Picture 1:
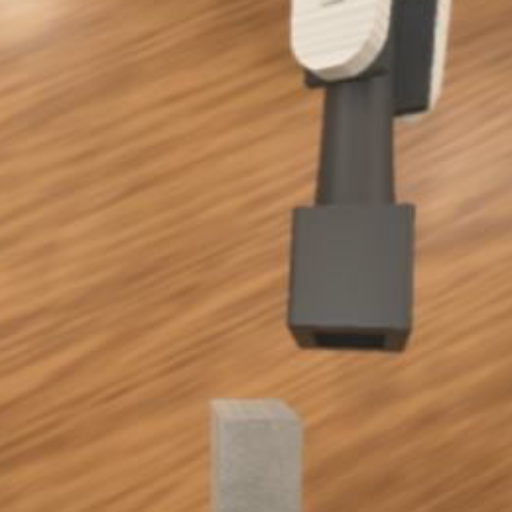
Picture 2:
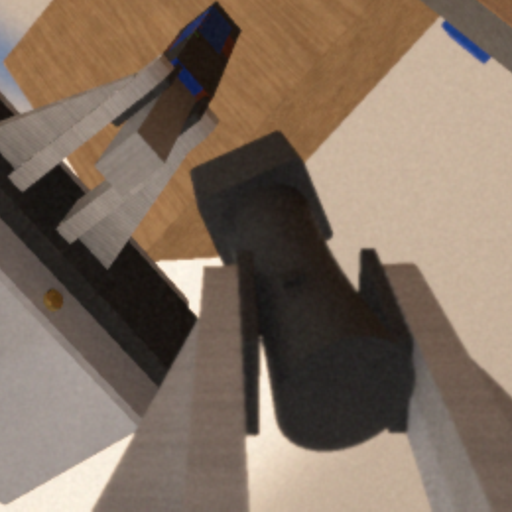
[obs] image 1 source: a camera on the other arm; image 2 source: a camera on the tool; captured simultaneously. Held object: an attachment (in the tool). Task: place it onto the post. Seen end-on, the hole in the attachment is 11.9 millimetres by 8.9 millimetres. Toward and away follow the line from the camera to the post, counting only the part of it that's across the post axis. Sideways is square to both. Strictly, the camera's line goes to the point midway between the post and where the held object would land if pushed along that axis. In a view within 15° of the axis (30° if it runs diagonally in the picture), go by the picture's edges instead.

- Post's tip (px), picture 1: (253, 408)
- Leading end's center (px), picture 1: (349, 341)
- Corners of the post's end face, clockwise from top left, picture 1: (211, 399), (281, 399), (302, 419), (220, 419)
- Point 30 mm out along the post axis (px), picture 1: (256, 120)
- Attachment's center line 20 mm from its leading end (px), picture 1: (354, 196)
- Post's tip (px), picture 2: (129, 164)
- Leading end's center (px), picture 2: (250, 185)
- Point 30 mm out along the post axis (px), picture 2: (77, 250)
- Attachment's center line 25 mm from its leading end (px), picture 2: (279, 248)
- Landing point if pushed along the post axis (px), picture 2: (252, 171)
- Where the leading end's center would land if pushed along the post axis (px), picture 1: (347, 383)
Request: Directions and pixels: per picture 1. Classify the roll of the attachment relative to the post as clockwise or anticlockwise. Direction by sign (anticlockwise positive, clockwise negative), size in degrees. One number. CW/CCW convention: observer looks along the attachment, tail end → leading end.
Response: -18
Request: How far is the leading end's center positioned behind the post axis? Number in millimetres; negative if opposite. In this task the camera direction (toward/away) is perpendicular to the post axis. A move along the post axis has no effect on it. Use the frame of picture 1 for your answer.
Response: 20.5
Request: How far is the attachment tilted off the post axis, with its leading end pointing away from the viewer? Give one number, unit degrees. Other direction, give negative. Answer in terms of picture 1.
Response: -15
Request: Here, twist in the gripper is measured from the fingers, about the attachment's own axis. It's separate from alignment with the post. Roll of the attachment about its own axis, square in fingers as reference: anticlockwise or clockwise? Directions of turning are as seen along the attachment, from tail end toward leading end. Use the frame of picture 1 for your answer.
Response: Anticlockwise
